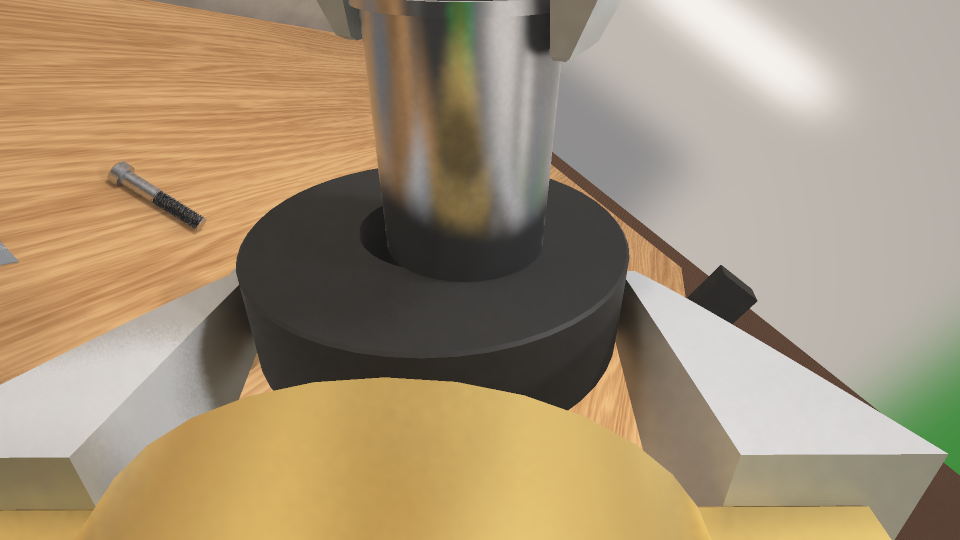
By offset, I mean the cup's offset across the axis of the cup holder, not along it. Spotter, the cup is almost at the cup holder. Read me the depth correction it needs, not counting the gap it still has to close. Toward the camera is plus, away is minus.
-6.3 mm
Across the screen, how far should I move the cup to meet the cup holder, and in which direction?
4.4 mm to the left
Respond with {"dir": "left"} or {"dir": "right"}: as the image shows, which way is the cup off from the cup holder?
{"dir": "right"}
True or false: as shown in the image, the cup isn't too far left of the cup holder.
True
